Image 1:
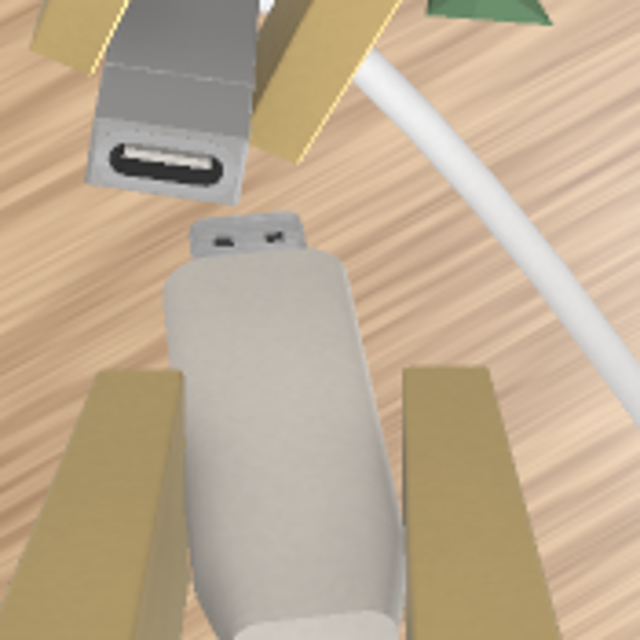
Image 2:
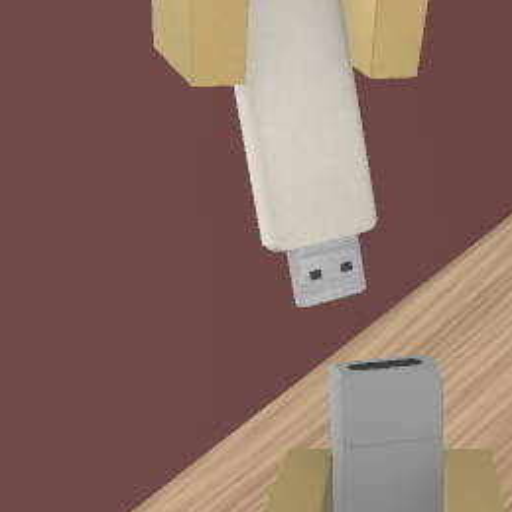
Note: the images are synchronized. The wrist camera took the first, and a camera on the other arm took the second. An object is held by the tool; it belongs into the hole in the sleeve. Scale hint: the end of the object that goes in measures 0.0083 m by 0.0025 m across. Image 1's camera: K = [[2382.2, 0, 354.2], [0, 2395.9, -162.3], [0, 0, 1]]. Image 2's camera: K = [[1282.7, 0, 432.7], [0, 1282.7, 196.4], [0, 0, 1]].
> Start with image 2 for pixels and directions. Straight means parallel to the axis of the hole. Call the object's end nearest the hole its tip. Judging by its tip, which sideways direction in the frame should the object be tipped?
Left
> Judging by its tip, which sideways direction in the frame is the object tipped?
Right
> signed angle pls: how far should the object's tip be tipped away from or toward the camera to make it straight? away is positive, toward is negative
-1.9°
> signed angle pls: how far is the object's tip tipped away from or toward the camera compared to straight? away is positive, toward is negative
+1.9°
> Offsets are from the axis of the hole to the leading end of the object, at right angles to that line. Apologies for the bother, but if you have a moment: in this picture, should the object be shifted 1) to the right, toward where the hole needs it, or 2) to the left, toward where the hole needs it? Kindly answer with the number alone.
1
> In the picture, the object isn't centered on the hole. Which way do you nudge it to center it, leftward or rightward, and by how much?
Rightward, 6 mm
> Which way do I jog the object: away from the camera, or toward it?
away
